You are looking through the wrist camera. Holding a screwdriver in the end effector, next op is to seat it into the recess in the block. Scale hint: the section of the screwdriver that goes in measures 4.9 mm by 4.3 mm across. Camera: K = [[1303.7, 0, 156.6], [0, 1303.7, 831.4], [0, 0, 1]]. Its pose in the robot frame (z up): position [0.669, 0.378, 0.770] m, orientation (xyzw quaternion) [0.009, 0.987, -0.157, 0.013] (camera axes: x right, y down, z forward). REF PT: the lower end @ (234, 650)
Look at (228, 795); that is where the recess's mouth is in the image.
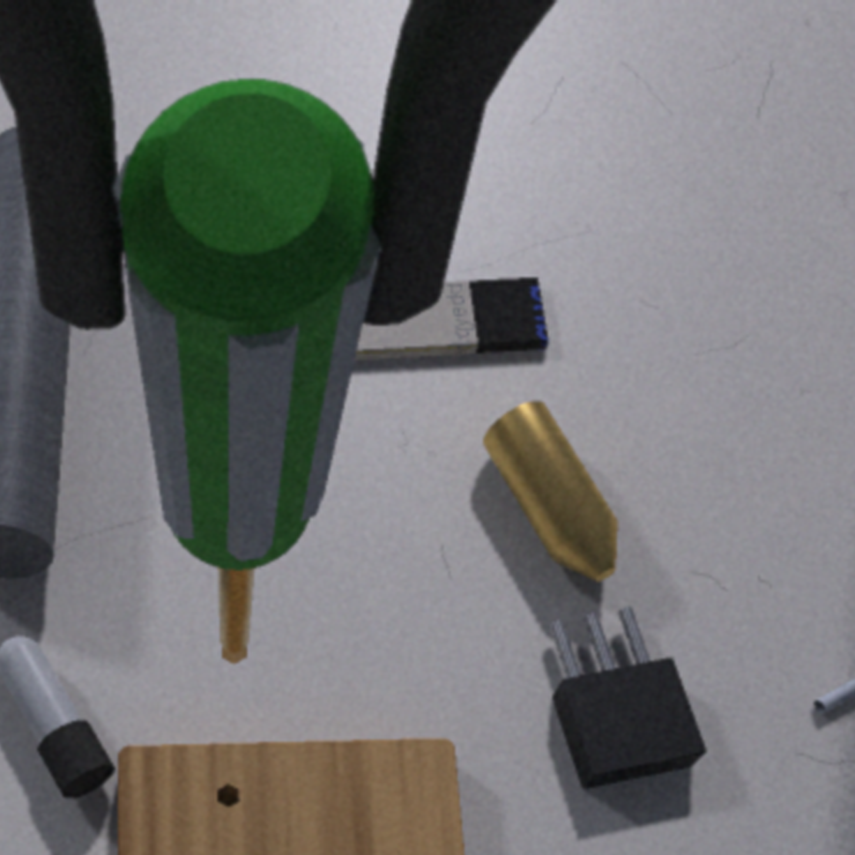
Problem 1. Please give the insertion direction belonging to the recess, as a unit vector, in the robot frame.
[0.00, 0.00, -1.00]
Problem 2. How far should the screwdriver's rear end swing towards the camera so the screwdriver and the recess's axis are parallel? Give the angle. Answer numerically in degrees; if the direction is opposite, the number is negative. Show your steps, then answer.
If it were straight, the screwdriver would be seen about 26° from end-on
It's seen about 12° from end-on
Its rear end leans 26 - 12 = 14° towards the camera, so its lower end points away from the camera
=> -14
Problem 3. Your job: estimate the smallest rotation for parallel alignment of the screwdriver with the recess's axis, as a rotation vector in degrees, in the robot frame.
[14, -2, 0]
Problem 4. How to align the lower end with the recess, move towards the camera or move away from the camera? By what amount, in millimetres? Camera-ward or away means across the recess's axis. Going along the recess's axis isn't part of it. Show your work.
Lower end at (234, 650), recess at (228, 795)
Gap along the axis ≈ 57.7 mm
Pushed straight in, it lands at (226, 769)
Its miss has a component of 25.8 px away from the camera
Scale that way ≈ 4.4 px/mm
Offset = 25.8 / 4.4 = 5.9 mm
=> Towards, 5.9 mm
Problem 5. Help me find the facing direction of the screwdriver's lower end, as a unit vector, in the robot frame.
[-0.03, -0.24, -0.97]
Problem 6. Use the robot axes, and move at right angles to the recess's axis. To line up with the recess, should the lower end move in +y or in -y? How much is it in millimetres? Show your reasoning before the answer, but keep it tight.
Move right ≈ 0.7 mm, along [-1.00, 0.09, 0.00]
Move away from the camera ≈ -5.9 mm, along [-0.09, -1.00, 0.00]
y: 0.7 × 0.09 + -5.9 × -1.0 = 6.0 mm
=> +y, 6.0 mm
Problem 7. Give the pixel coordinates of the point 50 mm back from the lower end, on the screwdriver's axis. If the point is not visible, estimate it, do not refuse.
(236, 572)
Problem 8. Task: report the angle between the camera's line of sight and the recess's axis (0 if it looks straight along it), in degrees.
20°
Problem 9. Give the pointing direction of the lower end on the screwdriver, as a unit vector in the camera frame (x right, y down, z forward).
[0.05, 0.07, 1.00]
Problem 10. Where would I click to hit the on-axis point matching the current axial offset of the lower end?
(236, 682)
